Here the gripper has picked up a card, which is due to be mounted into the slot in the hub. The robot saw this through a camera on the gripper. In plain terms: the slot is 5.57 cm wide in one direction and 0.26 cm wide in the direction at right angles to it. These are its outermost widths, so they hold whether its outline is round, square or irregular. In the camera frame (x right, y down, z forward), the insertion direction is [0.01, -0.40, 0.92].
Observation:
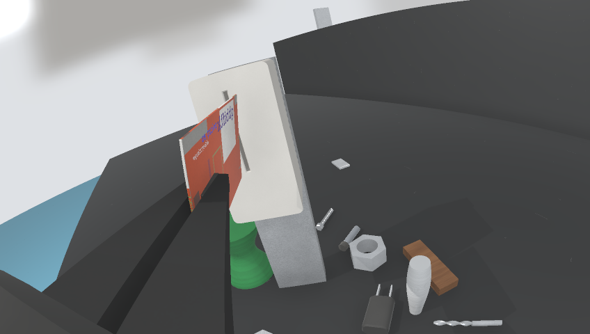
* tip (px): x=238, y=137
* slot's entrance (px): x=236, y=133
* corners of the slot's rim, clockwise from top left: x=222, y=92, x=226, y=91, x=250, y=171, x=246, y=171
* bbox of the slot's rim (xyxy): [222, 91, 250, 171]
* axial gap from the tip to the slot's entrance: 8.2 mm
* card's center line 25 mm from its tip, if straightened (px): x=229, y=151
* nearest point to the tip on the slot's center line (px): x=233, y=136
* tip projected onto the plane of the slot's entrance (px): x=240, y=133
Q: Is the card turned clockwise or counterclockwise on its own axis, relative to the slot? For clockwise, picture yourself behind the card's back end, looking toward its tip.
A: clockwise
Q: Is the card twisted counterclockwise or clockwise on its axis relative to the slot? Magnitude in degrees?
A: 13° clockwise
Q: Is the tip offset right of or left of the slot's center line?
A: right
